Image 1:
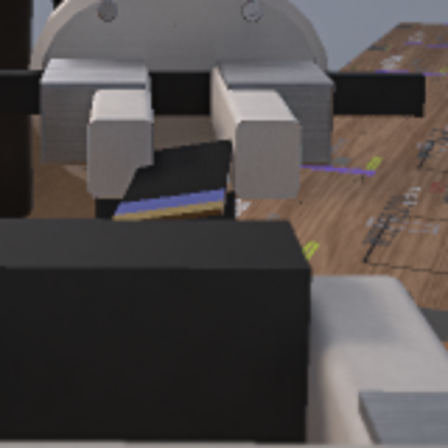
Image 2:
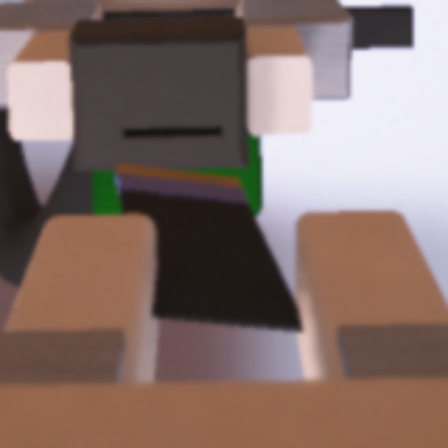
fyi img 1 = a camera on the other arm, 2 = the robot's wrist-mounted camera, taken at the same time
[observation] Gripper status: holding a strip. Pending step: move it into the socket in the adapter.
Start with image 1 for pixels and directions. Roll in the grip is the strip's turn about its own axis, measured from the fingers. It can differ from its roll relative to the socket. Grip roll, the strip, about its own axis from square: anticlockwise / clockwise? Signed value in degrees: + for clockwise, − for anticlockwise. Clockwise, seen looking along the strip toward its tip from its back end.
11
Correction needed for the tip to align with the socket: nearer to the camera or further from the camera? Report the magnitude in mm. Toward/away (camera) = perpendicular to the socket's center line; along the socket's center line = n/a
Nearer, 7 mm
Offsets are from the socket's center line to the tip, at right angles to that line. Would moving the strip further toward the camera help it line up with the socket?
Yes
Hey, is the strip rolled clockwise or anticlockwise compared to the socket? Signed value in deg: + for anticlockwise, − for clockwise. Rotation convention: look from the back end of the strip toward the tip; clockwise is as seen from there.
-11
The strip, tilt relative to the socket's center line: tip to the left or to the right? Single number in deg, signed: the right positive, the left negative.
-7
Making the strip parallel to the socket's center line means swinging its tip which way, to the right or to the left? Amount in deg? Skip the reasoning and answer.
Right, 7 degrees
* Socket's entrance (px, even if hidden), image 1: (162, 280)
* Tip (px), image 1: (166, 218)
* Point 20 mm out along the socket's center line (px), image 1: (157, 222)
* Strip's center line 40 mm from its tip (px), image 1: (186, 152)
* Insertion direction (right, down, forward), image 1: [-0.02, 0.17, -0.99]
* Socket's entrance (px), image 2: (173, 132)
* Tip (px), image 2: (176, 173)
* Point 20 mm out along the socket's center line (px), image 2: (169, 168)
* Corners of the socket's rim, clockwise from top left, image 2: (123, 129), (222, 127), (222, 135), (123, 137)
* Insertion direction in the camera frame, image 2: [0.01, -0.18, 0.98]
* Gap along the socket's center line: 43 mm
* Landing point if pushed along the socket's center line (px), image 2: (182, 93)
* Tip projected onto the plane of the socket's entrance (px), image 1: (179, 340)
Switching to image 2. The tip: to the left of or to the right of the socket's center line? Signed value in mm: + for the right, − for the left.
1
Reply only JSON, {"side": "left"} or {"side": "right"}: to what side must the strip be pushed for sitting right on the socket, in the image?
{"side": "left"}
